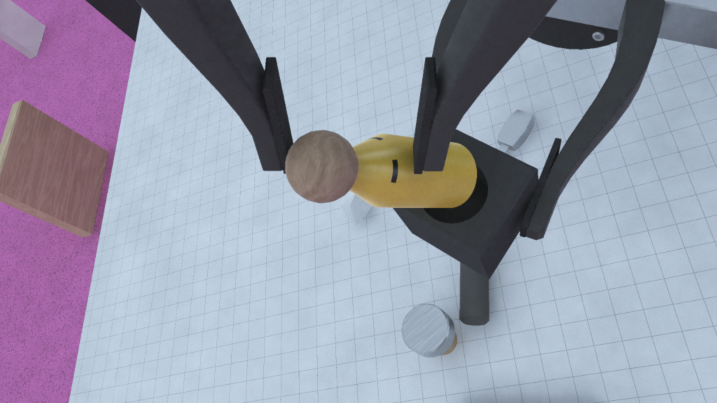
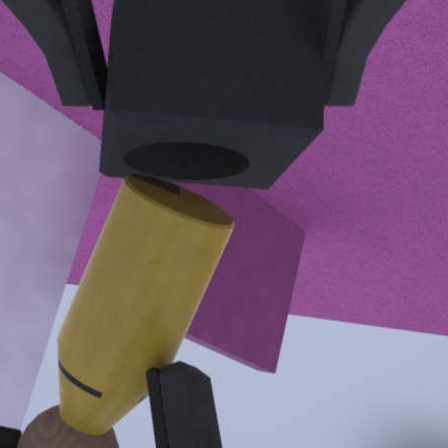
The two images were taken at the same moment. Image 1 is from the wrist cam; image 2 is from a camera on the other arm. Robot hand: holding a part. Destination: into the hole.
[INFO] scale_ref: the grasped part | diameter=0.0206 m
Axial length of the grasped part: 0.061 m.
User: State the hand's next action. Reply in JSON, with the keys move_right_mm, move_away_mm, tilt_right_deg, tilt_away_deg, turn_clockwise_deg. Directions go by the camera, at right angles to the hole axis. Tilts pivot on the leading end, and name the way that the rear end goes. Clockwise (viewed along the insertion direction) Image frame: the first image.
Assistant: {"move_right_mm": -1.2, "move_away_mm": -2.1, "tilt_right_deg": 34, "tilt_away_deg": 4, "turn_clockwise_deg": 0}
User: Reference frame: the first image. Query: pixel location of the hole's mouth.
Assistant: (452, 190)
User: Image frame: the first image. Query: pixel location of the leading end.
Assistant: (450, 175)
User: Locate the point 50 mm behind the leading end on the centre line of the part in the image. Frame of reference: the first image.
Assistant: (327, 167)
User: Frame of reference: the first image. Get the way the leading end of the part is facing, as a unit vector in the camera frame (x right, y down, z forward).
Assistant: [0.74, 0.01, 0.68]
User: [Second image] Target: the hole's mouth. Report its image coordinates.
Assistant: (186, 162)
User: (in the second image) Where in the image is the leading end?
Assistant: (180, 199)
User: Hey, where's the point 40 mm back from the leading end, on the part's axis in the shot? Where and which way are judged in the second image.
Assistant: (92, 400)
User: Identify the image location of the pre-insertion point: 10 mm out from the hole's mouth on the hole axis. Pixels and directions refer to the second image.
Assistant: (184, 217)
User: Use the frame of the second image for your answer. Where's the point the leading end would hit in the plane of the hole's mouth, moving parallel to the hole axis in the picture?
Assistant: (182, 158)
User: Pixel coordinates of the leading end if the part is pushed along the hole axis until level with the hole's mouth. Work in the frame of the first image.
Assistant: (454, 183)
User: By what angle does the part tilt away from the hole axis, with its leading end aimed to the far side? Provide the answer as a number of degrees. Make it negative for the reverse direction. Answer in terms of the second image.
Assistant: -28
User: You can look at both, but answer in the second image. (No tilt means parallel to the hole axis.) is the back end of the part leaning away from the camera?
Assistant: yes
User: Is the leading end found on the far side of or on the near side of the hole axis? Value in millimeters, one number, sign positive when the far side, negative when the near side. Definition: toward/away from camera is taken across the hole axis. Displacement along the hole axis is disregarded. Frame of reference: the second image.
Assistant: -2.3
